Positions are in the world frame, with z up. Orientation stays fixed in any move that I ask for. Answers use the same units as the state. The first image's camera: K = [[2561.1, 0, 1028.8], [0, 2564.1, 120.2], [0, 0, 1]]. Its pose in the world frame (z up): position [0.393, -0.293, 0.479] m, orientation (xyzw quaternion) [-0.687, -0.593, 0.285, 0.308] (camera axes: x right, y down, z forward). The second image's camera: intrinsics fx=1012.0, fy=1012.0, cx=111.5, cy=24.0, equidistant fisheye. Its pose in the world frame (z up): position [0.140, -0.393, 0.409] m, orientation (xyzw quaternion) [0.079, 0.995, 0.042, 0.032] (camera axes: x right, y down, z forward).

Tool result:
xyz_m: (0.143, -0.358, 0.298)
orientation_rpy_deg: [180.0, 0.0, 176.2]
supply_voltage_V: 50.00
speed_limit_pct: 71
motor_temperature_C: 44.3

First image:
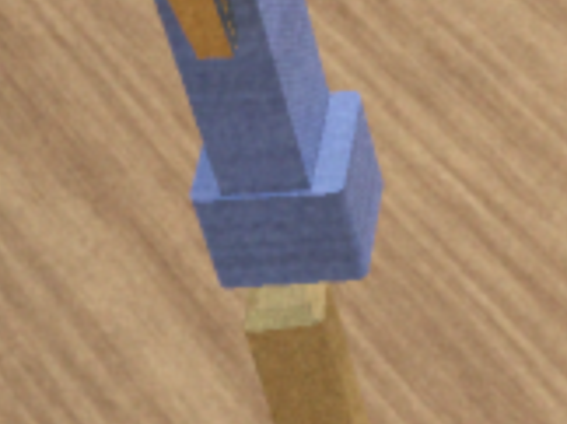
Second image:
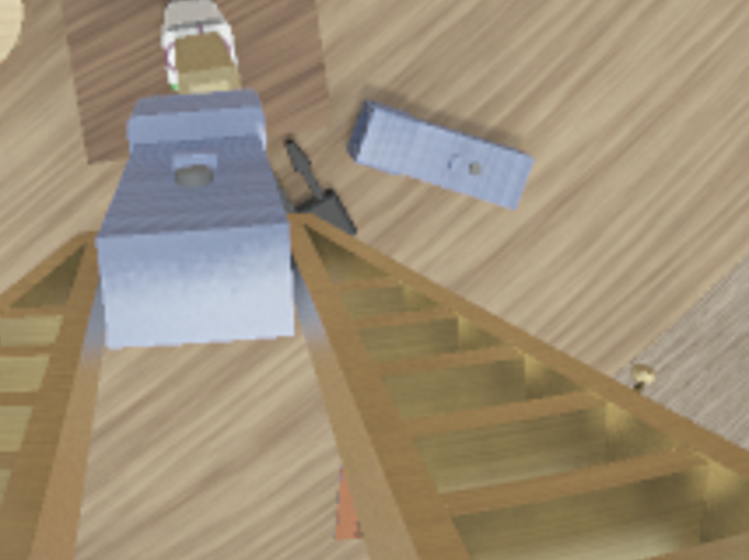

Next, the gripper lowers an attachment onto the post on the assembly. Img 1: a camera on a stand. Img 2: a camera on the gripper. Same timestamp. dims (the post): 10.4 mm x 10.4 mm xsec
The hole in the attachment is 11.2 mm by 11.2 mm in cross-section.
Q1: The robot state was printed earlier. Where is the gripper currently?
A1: (0.143, -0.358, 0.298)
